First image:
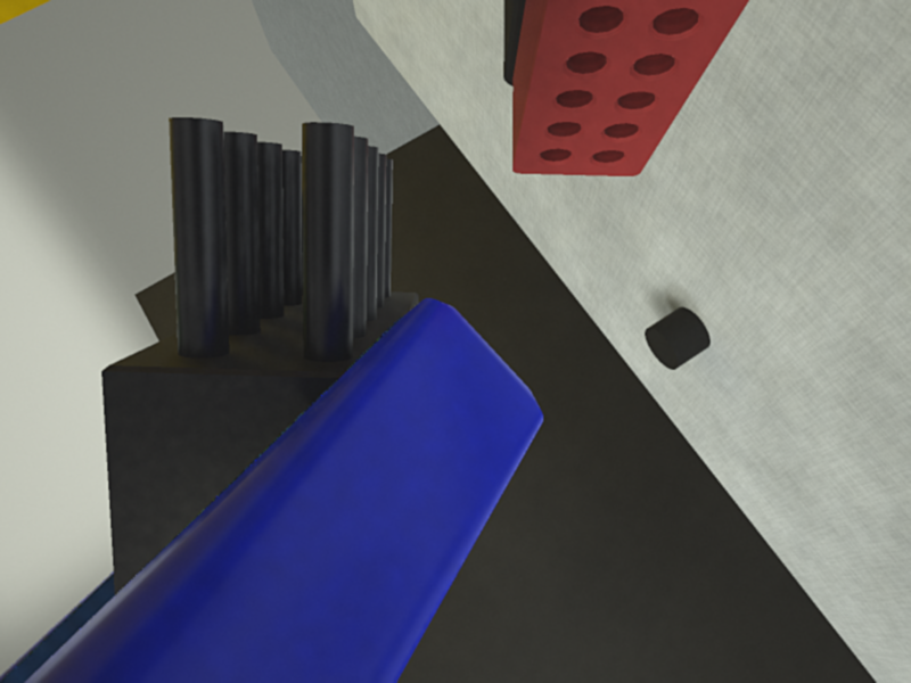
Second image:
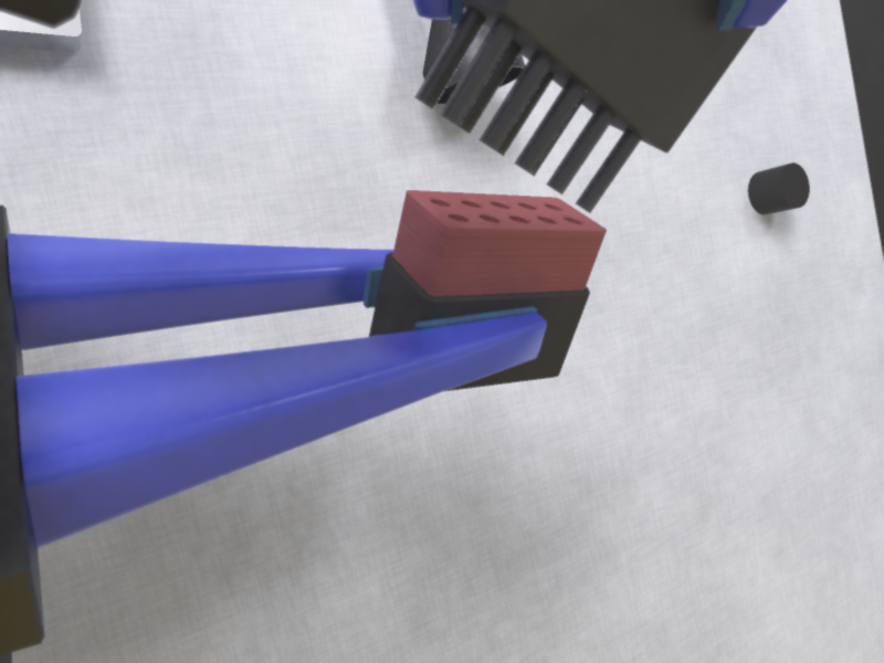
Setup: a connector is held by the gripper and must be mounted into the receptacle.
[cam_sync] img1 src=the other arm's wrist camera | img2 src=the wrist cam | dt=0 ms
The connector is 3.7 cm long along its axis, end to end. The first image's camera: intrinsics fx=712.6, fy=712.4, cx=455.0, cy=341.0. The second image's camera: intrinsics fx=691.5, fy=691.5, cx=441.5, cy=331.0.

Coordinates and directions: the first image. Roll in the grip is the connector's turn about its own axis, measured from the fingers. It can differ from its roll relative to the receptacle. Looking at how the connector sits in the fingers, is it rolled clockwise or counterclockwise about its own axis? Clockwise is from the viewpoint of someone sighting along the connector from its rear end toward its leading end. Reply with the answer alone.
counterclockwise
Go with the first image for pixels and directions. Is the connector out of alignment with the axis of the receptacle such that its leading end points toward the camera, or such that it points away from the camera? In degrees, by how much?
toward, 22°
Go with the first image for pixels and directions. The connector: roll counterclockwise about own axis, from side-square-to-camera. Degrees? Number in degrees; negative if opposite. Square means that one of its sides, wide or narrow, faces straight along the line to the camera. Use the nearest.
10
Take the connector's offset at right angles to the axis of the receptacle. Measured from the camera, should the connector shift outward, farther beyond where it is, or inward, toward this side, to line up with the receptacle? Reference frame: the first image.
Outward
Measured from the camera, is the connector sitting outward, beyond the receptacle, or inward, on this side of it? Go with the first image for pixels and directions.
Inward
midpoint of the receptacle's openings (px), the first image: [605, 102]
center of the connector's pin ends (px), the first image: [311, 145]
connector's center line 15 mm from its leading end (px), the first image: [311, 322]
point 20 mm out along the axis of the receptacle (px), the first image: [608, 250]
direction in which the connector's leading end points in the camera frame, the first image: [0.03, -0.98, -0.19]
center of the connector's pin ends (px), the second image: [508, 159]
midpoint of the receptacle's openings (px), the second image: [509, 210]
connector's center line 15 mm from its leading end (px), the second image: [563, 73]
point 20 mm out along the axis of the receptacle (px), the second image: [535, 122]
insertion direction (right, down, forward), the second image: [-0.23, 0.85, 0.48]
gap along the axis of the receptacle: 21 mm
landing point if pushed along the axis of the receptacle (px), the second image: [474, 279]
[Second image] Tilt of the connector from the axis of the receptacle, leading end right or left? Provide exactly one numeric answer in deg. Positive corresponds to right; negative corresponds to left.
-17
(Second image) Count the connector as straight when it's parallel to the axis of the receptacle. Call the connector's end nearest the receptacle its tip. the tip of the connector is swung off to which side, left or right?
left
